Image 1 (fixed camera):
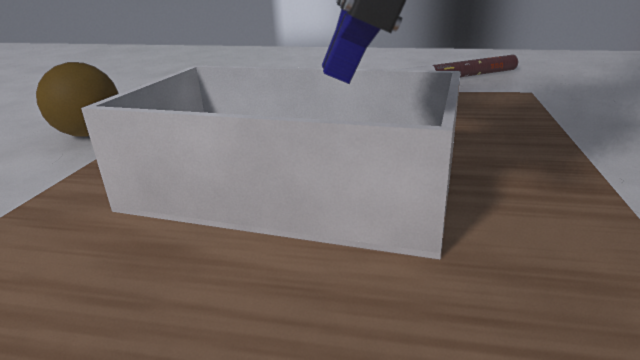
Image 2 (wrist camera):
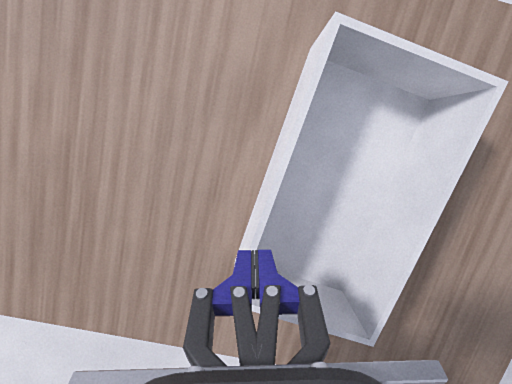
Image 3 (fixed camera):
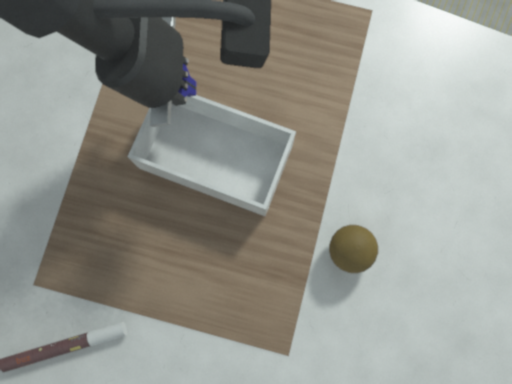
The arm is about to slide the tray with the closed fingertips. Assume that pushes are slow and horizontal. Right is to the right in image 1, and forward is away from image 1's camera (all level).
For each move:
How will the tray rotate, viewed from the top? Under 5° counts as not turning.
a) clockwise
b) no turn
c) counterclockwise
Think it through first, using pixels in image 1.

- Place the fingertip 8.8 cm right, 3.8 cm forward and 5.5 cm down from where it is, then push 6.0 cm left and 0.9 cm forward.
Center of mass: (290, 152)
Path: (515, 162) to (389, 159)
The line of the push goes through the center of mass.
That leaves almost no lever to turn it.
Answer: b
